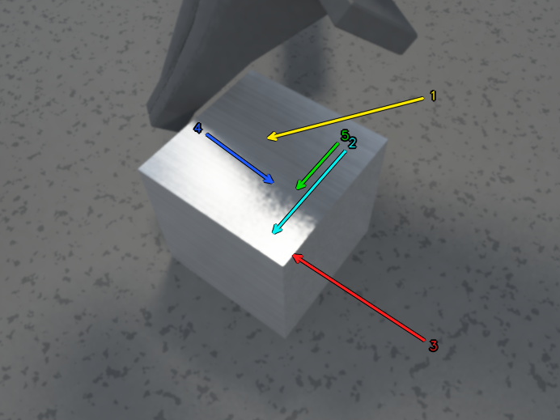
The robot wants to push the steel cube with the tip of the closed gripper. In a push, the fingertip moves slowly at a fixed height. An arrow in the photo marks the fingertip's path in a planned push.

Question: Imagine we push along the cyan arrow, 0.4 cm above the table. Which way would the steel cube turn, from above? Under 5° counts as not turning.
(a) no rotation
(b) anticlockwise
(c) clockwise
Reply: a
